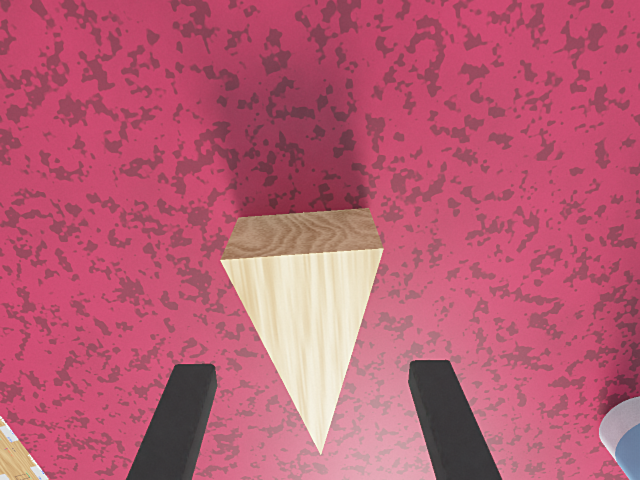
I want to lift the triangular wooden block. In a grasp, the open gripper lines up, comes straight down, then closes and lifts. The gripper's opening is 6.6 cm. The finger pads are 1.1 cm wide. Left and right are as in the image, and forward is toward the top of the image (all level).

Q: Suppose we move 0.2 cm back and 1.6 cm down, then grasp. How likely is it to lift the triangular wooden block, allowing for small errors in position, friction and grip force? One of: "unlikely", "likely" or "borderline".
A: unlikely
